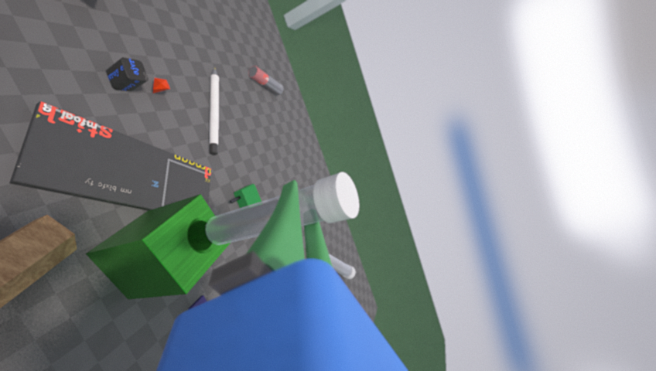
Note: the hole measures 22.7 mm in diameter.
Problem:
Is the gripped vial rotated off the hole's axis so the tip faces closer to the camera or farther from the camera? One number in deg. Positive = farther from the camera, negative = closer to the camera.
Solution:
3
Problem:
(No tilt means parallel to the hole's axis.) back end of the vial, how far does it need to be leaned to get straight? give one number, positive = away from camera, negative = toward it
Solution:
+3°
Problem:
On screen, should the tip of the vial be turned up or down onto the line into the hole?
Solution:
up
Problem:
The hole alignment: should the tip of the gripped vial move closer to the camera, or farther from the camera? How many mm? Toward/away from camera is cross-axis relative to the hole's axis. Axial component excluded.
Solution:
1 mm closer
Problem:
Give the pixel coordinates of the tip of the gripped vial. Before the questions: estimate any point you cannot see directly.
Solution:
(217, 230)
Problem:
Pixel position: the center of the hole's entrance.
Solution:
(203, 235)
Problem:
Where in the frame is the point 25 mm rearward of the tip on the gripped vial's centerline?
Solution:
(242, 223)
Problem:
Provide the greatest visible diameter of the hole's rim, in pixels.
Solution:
31
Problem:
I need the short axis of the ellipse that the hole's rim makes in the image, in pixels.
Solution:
26
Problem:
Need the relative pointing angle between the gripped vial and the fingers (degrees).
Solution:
68
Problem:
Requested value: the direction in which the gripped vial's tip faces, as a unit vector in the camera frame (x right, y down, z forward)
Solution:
[-0.83, 0.25, 0.49]
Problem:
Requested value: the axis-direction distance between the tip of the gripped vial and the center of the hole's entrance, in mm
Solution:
15
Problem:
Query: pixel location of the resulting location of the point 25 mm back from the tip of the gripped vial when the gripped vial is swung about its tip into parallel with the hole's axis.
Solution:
(244, 224)
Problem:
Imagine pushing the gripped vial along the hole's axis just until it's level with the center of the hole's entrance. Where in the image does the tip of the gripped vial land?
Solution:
(203, 233)
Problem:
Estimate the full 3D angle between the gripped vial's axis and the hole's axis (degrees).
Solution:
4
